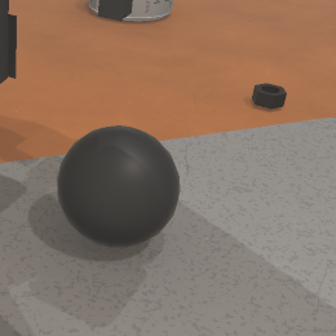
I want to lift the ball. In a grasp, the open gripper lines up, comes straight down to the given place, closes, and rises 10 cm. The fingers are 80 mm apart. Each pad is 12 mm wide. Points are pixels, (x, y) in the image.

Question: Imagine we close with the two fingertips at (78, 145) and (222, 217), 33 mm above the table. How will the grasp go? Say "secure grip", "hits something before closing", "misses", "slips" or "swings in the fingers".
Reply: secure grip
